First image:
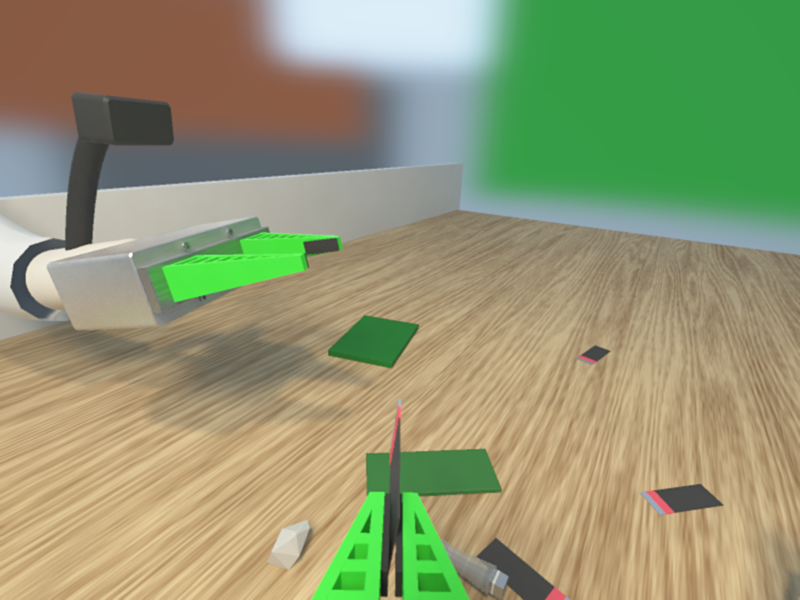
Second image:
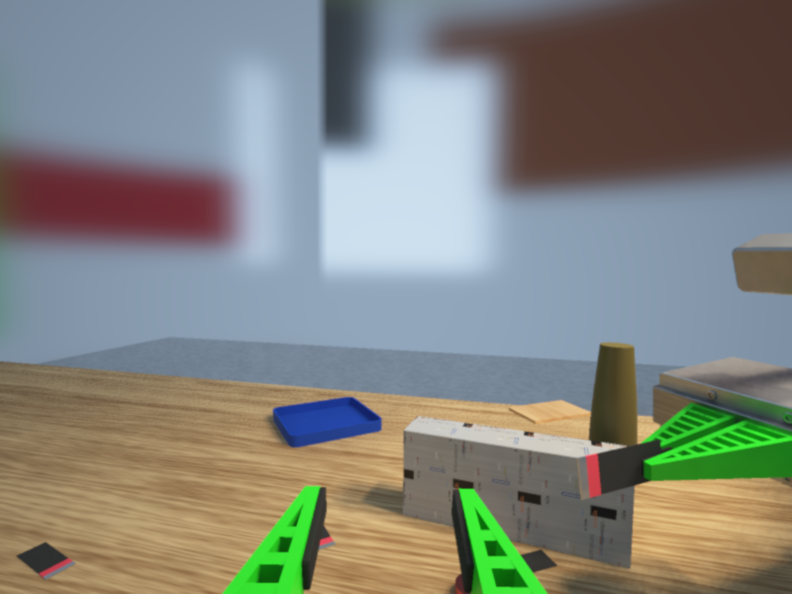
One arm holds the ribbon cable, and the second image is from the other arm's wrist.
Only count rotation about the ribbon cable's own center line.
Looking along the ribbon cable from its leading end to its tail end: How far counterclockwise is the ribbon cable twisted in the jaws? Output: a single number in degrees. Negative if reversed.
7.7

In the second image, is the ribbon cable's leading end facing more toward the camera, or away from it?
Toward
